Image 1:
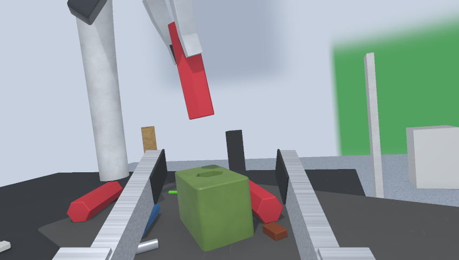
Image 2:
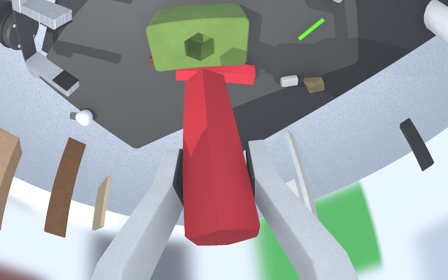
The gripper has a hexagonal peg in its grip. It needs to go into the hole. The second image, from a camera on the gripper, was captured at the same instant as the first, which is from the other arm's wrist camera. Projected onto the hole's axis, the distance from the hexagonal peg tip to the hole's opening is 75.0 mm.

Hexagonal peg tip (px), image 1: (202, 117)
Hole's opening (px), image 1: (209, 173)
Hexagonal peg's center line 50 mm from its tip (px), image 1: (193, 80)
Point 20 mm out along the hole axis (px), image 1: (208, 158)
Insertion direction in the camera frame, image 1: [0.10, 0.99, 0.06]
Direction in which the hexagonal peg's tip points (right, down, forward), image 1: [0.21, 0.98, 0.06]
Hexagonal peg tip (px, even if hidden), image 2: (206, 86)
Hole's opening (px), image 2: (199, 47)
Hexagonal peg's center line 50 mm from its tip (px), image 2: (210, 126)
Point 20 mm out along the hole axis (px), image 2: (199, 55)
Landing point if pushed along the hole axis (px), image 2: (205, 47)
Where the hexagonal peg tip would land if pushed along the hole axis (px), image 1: (208, 172)

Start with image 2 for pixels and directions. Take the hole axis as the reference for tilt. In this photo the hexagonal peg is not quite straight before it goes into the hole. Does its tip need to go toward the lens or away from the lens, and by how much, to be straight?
Toward the lens, 6°

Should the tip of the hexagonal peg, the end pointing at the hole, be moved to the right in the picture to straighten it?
Yes

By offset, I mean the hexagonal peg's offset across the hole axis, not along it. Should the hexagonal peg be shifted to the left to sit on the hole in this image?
Yes

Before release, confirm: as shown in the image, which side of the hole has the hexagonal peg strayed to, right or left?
Right
